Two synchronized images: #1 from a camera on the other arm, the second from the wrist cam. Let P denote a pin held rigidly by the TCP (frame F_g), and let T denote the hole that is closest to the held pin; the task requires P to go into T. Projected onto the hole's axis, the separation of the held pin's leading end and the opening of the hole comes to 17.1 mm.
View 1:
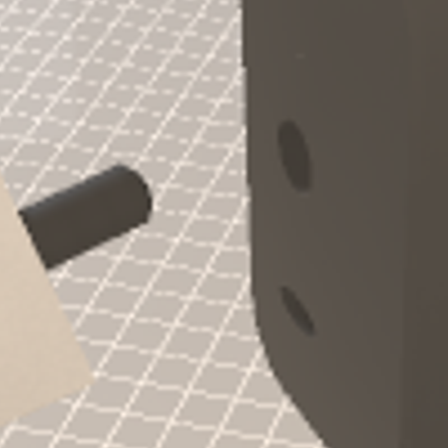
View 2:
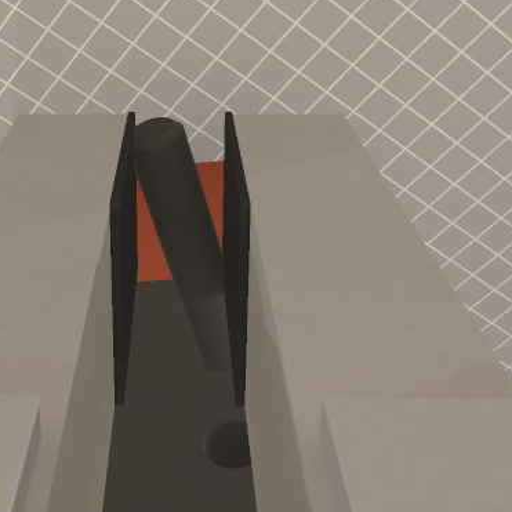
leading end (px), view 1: (140,190)
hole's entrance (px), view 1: (294,156)
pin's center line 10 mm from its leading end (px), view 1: (54,230)
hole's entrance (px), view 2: (233,443)
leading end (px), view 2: (227,358)
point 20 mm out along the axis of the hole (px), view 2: (225,336)
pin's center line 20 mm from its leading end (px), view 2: (185,228)
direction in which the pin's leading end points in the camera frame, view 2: [0.28, 0.84, 0.47]
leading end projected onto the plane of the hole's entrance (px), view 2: (233,448)
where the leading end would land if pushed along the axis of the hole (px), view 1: (294,149)
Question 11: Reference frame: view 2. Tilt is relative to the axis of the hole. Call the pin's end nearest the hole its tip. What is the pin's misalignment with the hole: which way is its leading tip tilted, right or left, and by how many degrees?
Right, 11 degrees
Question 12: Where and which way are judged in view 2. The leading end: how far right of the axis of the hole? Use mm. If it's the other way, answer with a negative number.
0.0
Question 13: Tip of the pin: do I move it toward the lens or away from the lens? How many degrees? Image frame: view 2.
Away from the lens, 4°
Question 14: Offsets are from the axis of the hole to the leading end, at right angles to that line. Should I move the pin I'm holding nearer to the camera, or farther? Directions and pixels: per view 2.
I should move it farther.
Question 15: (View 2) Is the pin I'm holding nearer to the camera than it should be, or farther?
It's nearer than it should be.
